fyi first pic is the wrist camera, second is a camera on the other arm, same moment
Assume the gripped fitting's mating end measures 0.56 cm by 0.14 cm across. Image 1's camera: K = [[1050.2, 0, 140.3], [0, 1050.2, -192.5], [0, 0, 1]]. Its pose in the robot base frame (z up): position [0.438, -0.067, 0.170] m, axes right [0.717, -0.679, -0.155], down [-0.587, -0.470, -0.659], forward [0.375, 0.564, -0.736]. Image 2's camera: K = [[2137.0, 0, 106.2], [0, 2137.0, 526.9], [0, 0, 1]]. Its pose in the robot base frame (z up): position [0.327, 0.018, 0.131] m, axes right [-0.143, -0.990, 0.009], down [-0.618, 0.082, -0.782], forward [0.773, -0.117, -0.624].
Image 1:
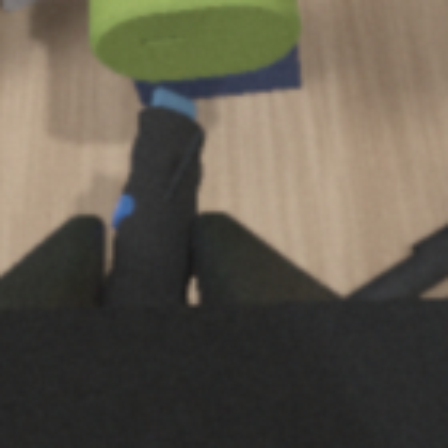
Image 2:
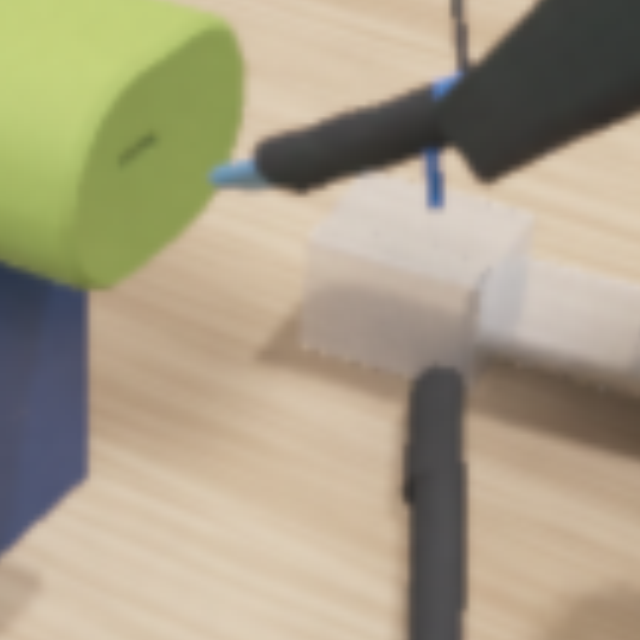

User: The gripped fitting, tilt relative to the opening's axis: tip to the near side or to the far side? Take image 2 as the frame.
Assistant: Far side

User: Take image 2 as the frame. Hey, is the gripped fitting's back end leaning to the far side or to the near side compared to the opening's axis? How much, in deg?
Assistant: Near side, 22 degrees

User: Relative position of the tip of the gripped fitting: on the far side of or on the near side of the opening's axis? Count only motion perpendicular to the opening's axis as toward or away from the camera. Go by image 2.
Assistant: Far side

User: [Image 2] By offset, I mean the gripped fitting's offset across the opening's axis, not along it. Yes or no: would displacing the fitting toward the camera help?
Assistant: Yes

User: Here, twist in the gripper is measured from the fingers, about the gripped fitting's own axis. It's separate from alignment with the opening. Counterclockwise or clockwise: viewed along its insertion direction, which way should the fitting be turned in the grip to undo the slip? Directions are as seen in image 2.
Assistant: It should be turned counterclockwise in the grip.

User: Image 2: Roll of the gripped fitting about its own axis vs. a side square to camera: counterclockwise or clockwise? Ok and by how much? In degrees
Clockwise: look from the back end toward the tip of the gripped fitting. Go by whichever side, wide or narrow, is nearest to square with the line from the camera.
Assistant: Hard to tell from this view: probably between 50 degrees clockwise and 13 degrees clockwise. I'd look again from closer, or from another side.

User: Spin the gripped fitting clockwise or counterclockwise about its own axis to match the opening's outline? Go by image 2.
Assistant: Counterclockwise

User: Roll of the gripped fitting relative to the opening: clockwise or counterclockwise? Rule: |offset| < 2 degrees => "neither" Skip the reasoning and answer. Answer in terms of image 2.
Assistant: Clockwise
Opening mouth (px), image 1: (162, 40)
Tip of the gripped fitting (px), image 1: (175, 99)
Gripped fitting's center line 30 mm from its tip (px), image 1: (151, 267)
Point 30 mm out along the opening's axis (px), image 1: (177, 284)
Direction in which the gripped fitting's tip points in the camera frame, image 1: [0.11, -0.27, 0.96]
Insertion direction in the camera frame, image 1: [-0.04, -0.74, 0.67]
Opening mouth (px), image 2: (137, 152)
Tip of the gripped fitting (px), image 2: (234, 181)
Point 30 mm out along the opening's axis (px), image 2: (490, 265)
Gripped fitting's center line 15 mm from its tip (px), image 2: (385, 135)
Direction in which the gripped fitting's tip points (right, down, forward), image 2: [-0.68, 0.10, 0.73]
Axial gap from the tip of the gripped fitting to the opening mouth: 8 mm
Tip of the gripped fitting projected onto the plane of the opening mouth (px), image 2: (145, 153)
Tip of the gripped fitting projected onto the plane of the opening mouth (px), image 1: (172, 41)
